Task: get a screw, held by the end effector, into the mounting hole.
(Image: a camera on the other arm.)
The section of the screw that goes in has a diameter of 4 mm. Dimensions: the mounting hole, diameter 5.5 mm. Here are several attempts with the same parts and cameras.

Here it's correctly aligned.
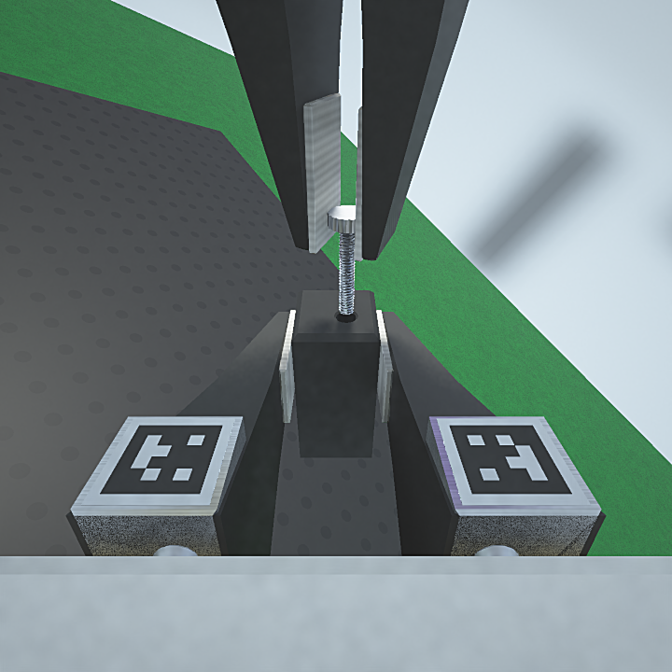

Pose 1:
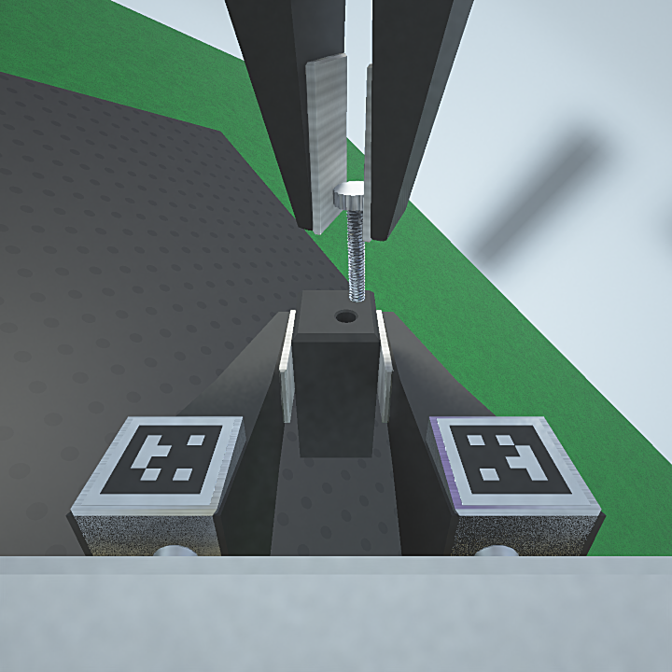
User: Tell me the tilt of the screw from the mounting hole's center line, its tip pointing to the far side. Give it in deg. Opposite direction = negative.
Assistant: 0
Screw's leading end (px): (357, 298)

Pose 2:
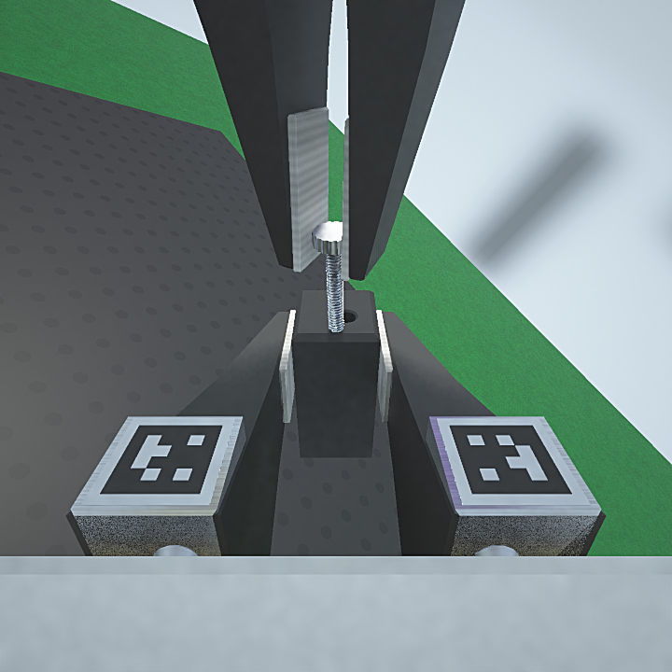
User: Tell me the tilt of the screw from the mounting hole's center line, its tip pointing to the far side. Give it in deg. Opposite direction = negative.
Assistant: 4
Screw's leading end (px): (336, 328)

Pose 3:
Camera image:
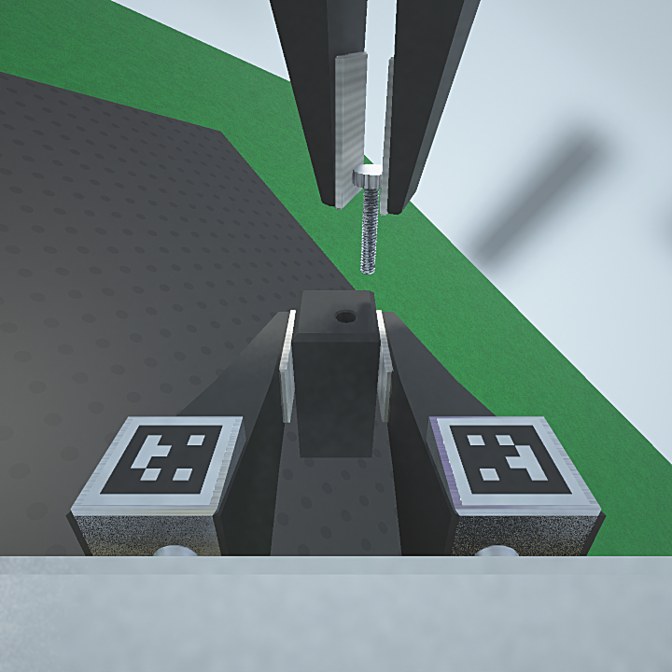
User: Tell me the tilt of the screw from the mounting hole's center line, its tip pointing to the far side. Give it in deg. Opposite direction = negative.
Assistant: 0
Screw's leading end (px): (367, 271)

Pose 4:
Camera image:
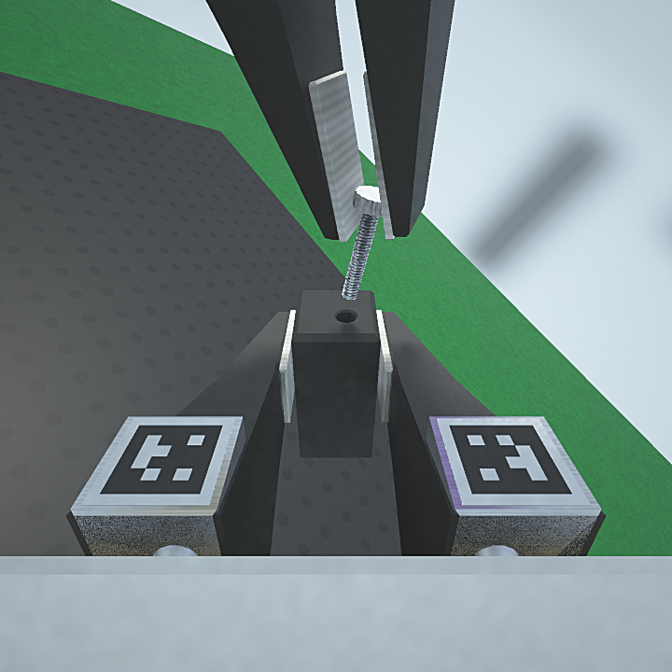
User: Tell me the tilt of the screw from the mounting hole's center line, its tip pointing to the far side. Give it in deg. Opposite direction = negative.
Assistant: 2
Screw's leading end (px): (348, 296)

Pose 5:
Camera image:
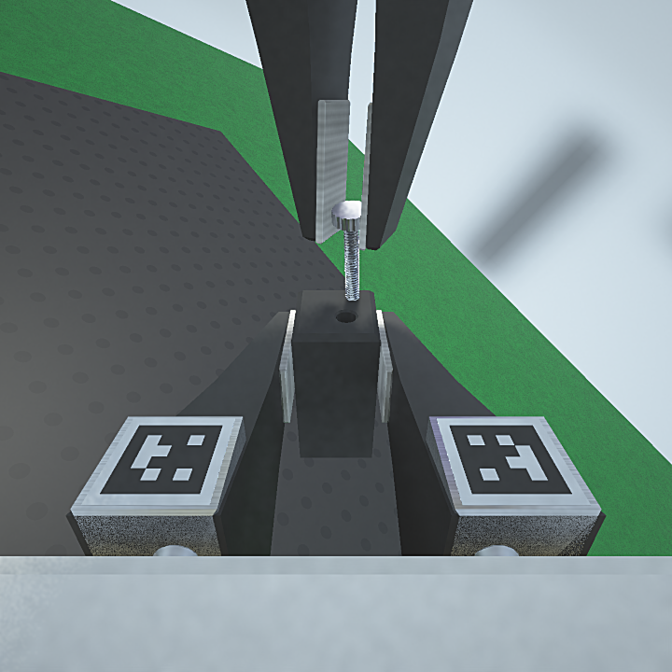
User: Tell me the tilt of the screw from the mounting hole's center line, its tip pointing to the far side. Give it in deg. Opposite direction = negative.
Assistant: 8
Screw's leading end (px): (352, 297)

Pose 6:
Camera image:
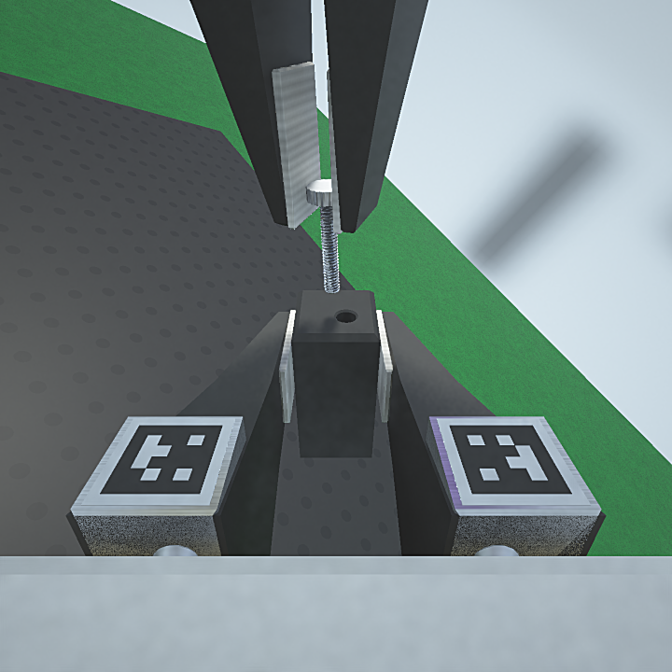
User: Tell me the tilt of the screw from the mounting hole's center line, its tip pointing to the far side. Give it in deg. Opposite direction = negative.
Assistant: 0
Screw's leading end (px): (332, 290)

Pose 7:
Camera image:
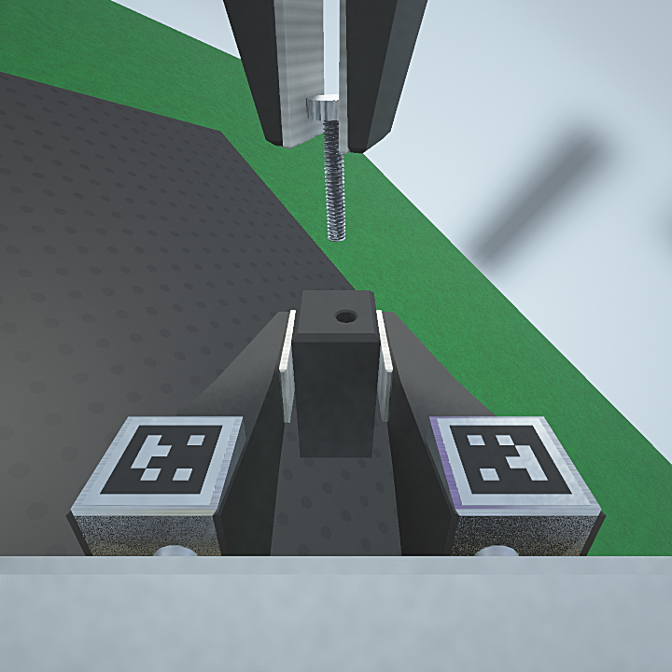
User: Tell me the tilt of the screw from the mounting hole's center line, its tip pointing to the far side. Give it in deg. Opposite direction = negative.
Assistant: -1
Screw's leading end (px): (336, 238)
